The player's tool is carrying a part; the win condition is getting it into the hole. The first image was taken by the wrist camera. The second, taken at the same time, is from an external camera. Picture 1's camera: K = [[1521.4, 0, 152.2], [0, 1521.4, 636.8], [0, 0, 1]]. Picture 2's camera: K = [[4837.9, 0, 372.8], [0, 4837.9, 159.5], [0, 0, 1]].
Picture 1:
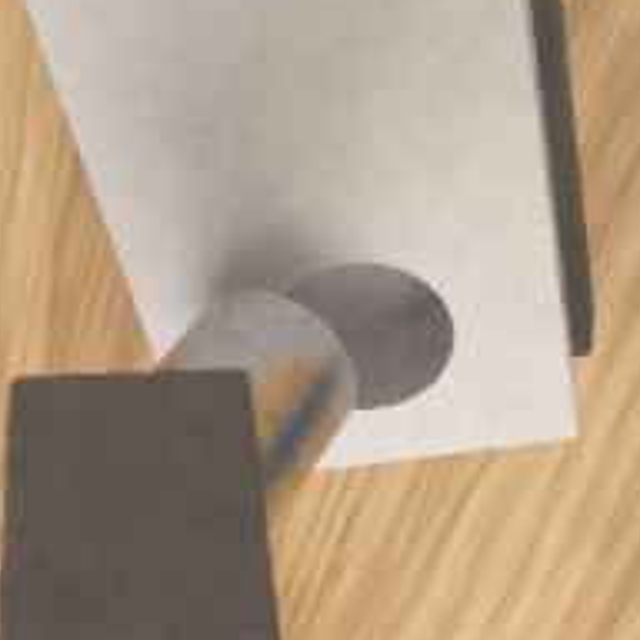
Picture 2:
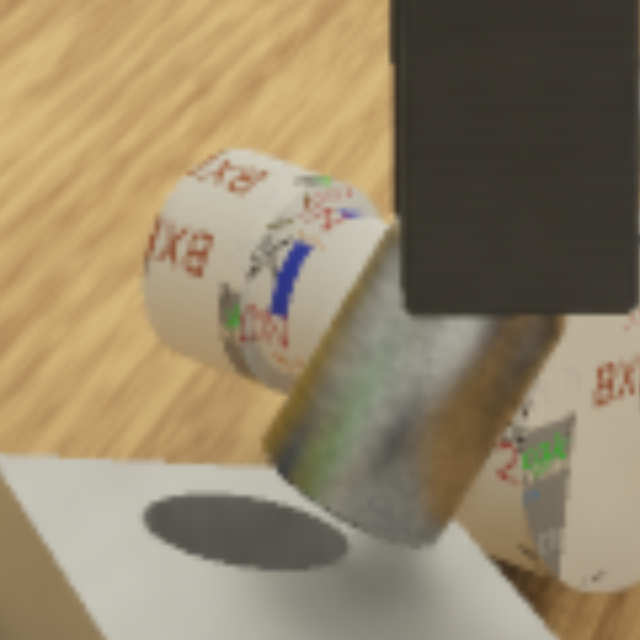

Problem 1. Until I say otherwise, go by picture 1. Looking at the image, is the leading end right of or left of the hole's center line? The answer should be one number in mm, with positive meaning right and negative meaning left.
-8

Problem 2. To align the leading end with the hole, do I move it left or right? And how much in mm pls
8 mm right

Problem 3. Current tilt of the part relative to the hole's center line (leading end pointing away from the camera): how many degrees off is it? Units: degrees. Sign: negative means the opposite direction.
-0.2

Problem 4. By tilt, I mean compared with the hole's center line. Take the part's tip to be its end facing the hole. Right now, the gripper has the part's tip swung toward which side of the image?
Right

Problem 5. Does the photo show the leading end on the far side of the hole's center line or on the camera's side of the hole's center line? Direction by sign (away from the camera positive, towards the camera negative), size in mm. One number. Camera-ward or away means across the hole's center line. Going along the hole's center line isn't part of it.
+1
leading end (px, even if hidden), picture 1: (274,366)
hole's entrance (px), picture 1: (361,339)
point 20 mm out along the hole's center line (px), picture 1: (351,475)
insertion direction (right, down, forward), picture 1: [0.14, -0.75, 0.65]
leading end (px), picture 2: (348,492)
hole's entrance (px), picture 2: (245,531)
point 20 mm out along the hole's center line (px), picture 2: (281,315)
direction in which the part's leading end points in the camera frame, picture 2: [-0.49, 0.84, 0.22]
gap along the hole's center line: 5 mm
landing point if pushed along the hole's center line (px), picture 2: (339,543)
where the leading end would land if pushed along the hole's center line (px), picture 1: (278,336)

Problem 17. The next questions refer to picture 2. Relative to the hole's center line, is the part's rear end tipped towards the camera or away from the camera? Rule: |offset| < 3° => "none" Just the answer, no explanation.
none
